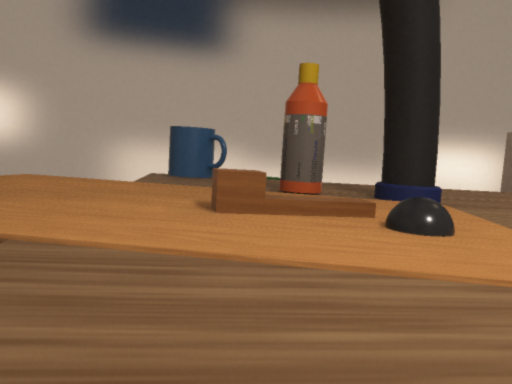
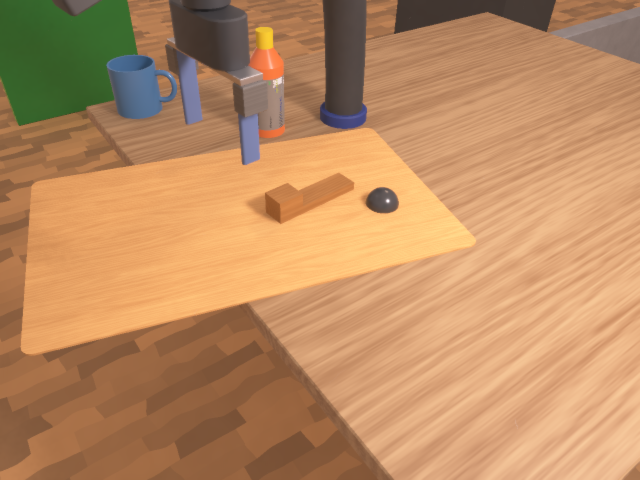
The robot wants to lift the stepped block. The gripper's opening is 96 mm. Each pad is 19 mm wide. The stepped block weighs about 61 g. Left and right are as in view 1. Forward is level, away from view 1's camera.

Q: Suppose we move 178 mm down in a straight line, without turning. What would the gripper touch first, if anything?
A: Nothing
